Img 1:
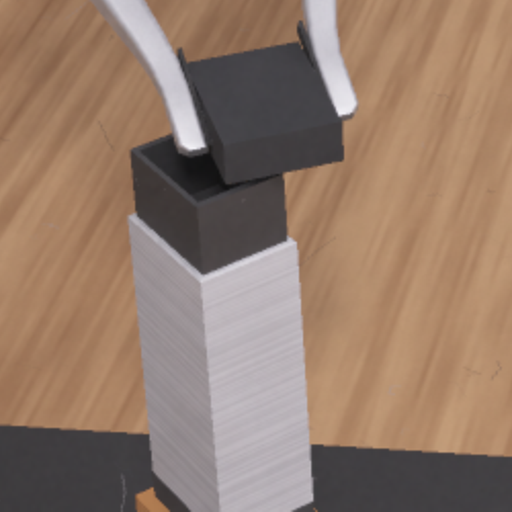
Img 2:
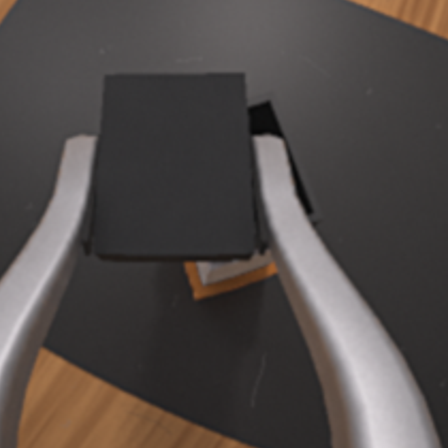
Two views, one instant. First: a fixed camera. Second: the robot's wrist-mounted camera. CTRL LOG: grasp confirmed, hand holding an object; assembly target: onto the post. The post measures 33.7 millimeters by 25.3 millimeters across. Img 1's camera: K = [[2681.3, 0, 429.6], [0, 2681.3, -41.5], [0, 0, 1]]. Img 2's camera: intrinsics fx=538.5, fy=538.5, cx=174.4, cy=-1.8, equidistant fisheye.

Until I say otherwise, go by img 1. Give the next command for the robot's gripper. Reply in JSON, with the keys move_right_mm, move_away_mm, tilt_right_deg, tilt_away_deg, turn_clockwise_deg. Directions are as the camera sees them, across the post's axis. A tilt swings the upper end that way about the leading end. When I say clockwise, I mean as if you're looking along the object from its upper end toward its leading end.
{"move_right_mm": -15.2, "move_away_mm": -5.8, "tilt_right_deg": -1, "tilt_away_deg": 2, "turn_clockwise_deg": -16}

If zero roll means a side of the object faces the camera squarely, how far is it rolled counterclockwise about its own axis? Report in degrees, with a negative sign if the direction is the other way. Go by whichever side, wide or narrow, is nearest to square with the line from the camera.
+14
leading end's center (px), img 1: (264, 131)
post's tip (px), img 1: (206, 161)
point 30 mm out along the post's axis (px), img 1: (197, 59)
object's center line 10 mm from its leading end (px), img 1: (262, 98)
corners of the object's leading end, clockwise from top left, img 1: (186, 102), (300, 80), (344, 161), (225, 185)
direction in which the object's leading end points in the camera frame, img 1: [0.01, 0.86, 0.52]
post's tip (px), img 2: (247, 169)
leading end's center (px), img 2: (176, 176)
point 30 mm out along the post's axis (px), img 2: (262, 126)
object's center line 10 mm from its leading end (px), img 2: (174, 162)
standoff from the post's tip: 3.9 mm
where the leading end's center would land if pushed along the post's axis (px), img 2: (176, 180)
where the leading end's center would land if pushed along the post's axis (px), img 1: (264, 144)

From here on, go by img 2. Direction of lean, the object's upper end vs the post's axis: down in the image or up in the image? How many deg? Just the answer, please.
up, 2°

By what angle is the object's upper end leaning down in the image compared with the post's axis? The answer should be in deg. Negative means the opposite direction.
-2
